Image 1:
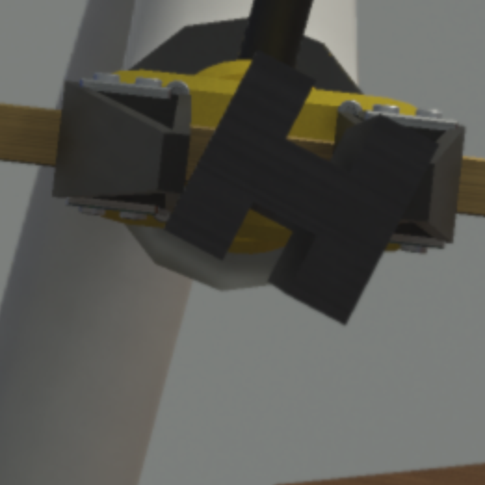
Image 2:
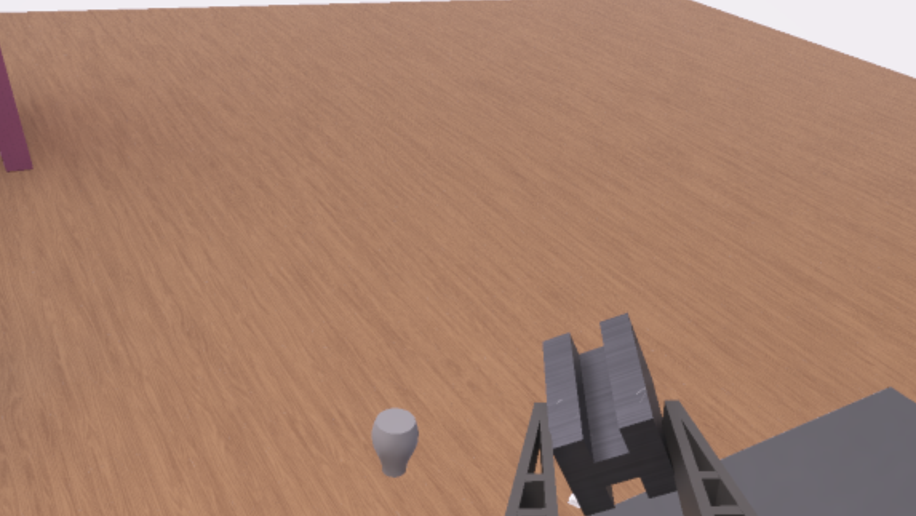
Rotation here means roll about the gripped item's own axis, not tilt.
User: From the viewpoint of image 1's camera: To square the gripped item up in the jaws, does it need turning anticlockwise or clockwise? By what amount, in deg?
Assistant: anticlockwise, 21.2 deg
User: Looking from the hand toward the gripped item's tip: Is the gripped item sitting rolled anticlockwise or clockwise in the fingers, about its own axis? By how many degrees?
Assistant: anticlockwise, 21.2 deg
